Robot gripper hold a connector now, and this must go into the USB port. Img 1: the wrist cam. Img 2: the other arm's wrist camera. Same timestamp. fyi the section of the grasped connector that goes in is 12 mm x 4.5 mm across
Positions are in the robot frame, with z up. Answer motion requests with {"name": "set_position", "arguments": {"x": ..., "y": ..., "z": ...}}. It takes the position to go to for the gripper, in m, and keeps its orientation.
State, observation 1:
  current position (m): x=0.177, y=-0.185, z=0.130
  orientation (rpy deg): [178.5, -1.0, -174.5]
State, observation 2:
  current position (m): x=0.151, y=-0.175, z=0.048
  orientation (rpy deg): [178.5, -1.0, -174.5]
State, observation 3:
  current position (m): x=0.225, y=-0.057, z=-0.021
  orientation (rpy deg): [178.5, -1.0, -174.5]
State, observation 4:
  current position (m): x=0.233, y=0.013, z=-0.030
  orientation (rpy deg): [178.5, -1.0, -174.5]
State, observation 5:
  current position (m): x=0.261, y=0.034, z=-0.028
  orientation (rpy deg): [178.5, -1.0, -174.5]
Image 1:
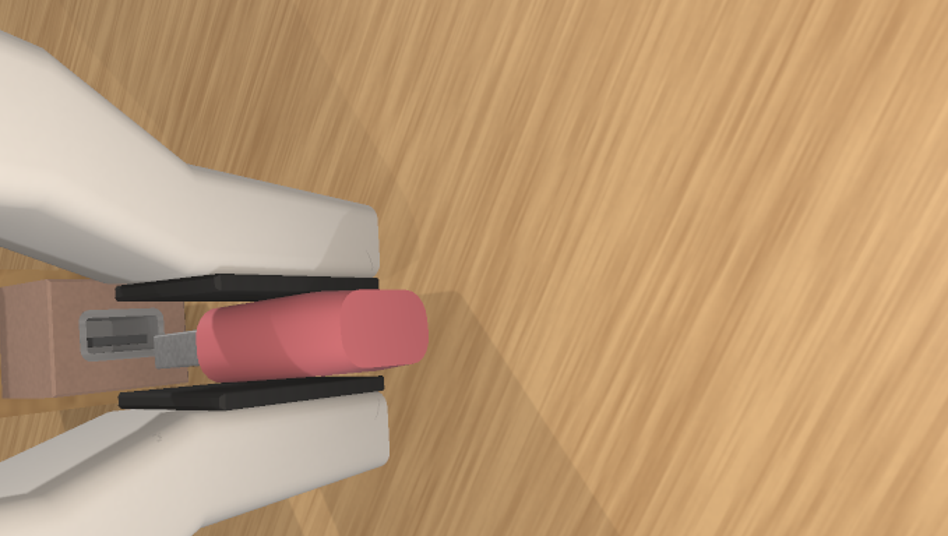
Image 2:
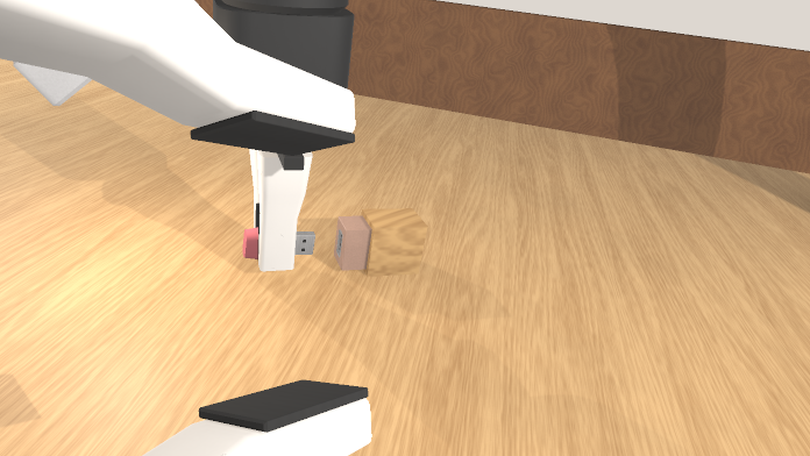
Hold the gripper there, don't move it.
{"name": "set_position", "arguments": {"x": 0.261, "y": 0.034, "z": -0.028}}
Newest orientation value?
[178.5, -1.0, -174.5]
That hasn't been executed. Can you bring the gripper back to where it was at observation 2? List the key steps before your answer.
Now at x=0.261, y=0.034, z=-0.028
Move by x=-0.110, y=-0.209, z=0.076
x: 0.261 - 0.110 = 0.151
y: 0.034 - 0.209 = -0.175
z: -0.028 + 0.076 = 0.048
Final answer: {"name": "set_position", "arguments": {"x": 0.151, "y": -0.175, "z": 0.048}}
